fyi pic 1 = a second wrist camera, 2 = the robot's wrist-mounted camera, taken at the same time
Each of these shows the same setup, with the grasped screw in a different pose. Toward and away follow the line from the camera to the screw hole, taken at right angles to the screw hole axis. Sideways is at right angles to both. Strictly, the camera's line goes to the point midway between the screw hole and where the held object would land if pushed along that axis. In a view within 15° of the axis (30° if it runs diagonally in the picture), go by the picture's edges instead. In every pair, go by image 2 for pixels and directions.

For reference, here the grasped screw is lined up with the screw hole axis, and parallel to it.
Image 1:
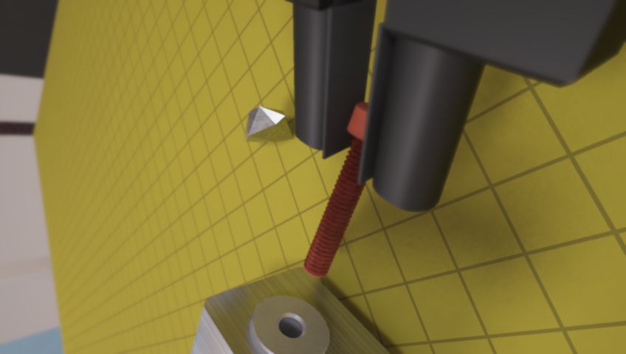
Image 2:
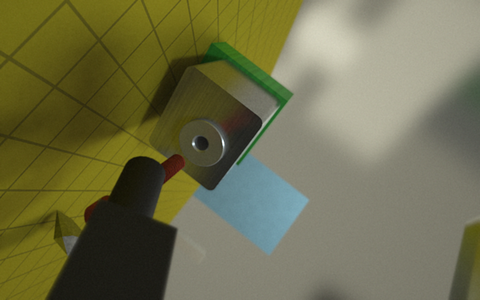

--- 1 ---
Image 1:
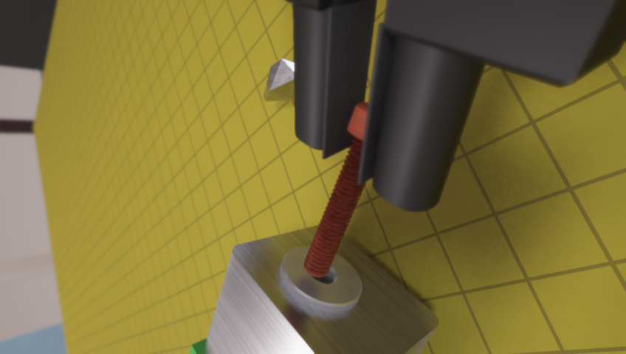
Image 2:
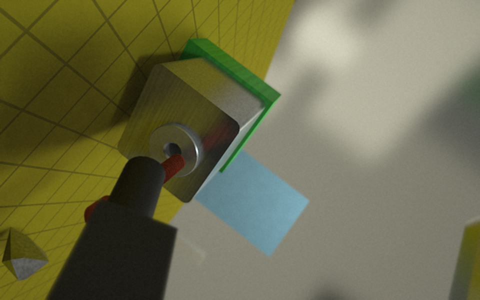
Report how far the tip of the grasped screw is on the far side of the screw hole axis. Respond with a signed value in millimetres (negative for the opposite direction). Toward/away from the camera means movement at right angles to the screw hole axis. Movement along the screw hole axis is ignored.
-1.7

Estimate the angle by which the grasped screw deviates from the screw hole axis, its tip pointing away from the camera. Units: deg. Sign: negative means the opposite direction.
0

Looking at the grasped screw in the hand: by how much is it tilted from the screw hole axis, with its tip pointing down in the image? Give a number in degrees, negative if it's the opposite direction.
0

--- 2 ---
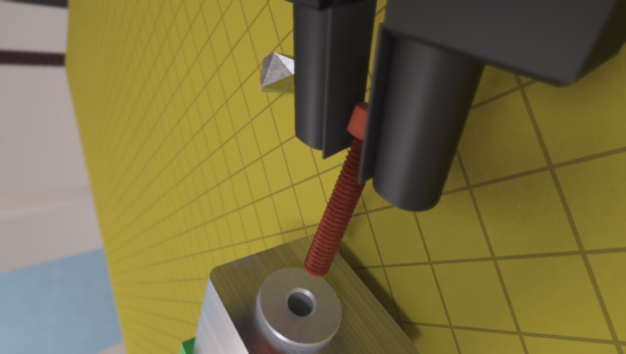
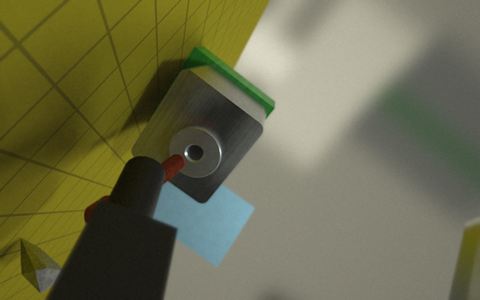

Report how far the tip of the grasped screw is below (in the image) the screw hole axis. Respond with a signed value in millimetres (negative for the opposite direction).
0.3

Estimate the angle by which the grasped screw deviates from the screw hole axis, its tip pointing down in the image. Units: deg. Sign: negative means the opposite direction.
-2

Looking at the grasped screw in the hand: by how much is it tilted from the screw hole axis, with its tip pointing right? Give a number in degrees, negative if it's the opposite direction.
11

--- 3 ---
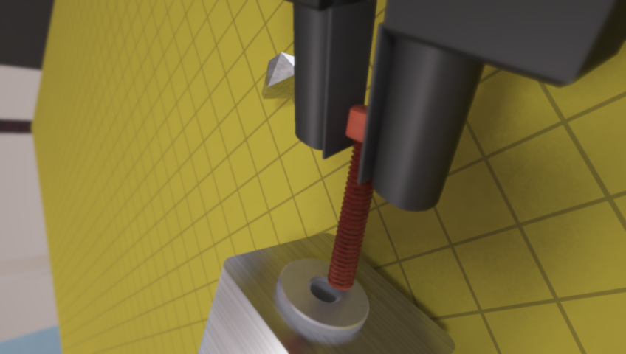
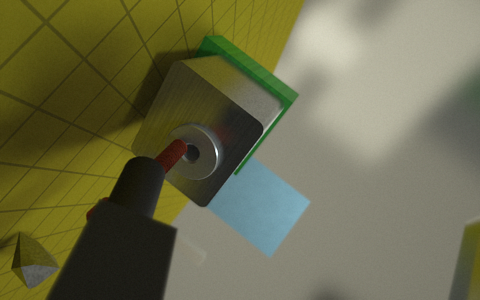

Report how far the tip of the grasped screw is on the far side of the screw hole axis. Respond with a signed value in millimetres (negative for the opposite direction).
1.0

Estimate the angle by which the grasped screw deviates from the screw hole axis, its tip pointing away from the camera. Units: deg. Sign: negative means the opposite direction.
-8

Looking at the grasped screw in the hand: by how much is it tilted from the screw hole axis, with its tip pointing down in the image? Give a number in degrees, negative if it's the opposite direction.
-7

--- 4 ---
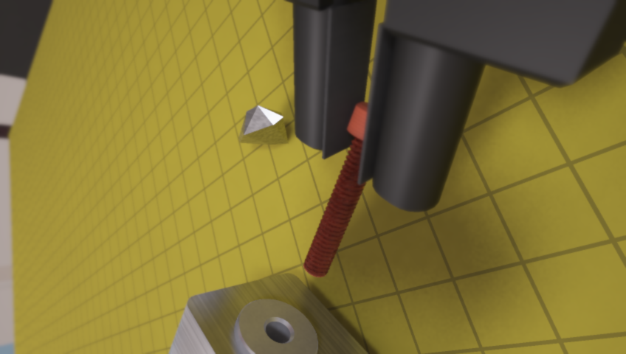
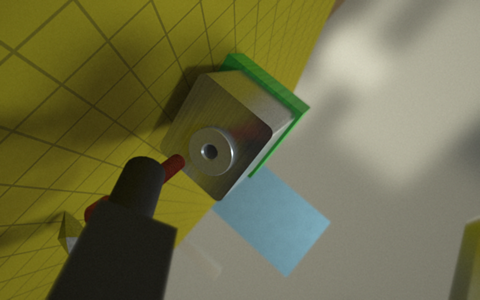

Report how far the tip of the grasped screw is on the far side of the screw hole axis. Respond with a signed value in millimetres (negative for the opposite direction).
1.9

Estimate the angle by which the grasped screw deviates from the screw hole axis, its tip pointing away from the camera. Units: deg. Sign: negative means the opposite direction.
2

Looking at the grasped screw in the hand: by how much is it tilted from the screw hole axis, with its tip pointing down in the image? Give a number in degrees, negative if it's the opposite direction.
-6
